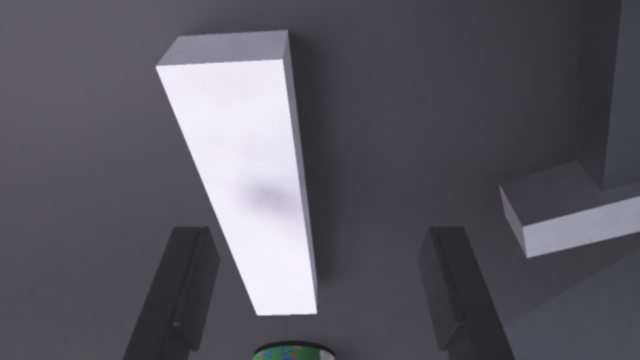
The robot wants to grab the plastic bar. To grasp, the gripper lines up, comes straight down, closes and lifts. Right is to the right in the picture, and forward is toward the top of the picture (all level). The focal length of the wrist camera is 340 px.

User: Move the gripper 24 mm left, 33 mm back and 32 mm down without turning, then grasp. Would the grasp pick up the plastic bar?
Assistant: Yes.

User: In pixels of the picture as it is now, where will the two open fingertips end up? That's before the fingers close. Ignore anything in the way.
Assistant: (195, 229) and (346, 229)

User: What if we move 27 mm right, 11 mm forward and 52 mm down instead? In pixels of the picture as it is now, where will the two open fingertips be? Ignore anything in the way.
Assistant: (294, 135) and (460, 135)

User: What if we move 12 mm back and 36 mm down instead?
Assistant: (237, 195) and (399, 194)

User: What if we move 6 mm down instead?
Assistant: (219, 229) and (418, 229)

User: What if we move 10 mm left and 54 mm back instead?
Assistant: (217, 310) and (376, 309)
